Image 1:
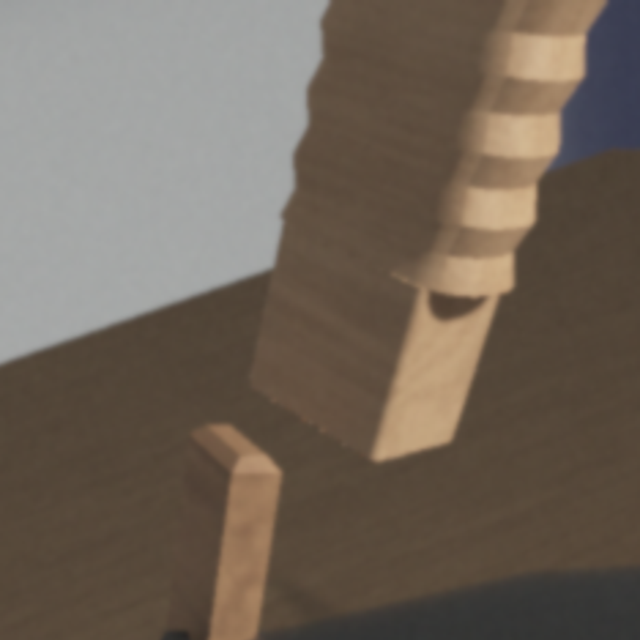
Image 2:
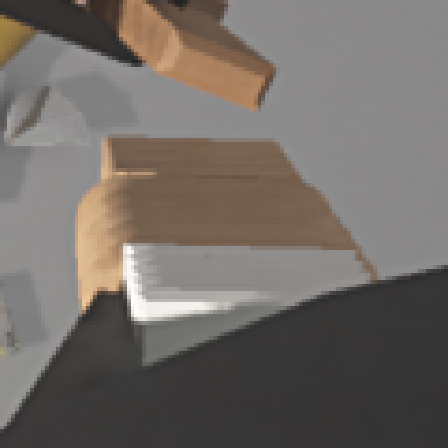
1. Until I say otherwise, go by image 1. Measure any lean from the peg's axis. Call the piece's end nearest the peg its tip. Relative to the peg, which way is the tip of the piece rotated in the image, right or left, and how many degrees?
Left, 4 degrees
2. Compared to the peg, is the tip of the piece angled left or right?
Left.
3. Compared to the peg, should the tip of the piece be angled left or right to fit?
Right.
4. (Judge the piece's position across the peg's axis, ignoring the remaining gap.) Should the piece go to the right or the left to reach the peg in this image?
The left
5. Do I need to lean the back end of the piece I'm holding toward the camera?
No.
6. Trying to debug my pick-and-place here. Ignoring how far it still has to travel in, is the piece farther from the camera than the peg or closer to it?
Farther
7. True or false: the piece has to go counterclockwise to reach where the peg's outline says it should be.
False.
